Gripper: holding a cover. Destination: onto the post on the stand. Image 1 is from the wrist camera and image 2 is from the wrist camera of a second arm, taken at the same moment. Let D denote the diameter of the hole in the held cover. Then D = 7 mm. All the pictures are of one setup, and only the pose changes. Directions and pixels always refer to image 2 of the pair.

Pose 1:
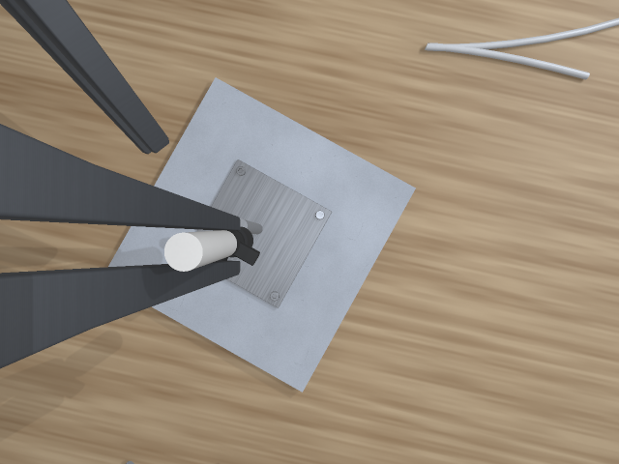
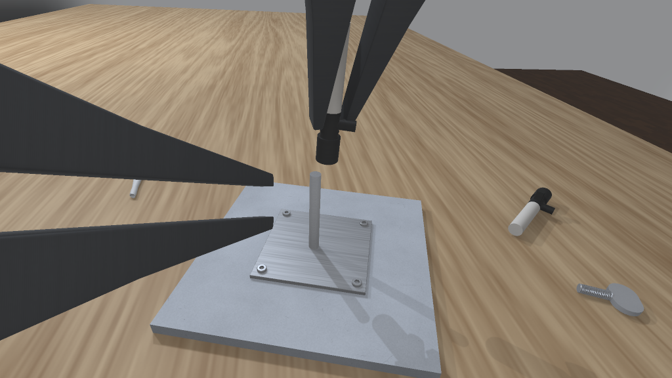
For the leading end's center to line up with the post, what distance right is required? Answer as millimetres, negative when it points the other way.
-6.1
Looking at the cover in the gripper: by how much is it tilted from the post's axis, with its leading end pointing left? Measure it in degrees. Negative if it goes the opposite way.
+2
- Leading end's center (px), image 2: [326, 159]
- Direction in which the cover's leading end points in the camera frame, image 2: [-0.09, 0.84, 0.54]

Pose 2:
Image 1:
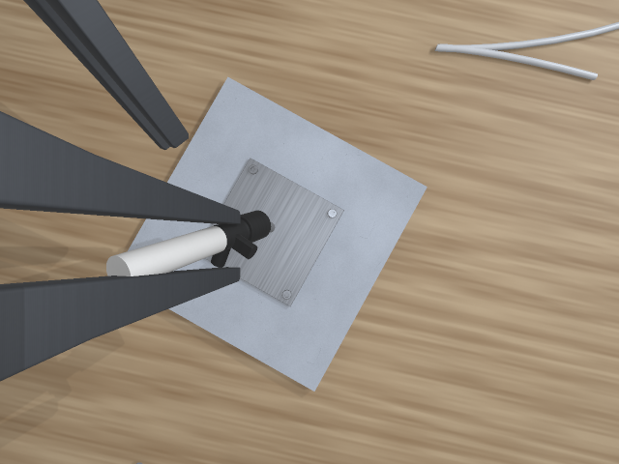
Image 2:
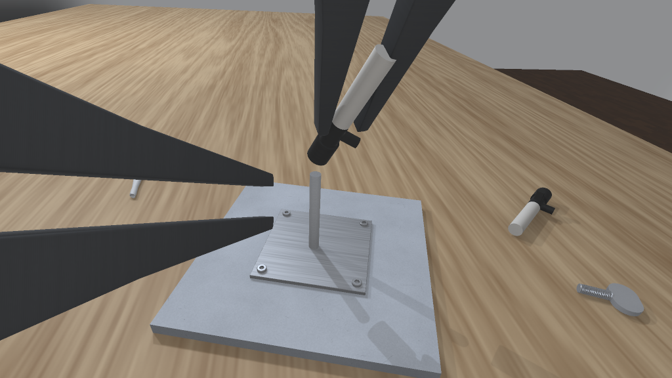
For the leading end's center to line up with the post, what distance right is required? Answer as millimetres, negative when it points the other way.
-1.0
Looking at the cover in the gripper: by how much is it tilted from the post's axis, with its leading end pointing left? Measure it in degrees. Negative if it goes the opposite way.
+22
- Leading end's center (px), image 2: [317, 156]
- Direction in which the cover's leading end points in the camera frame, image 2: [-0.43, 0.53, 0.73]
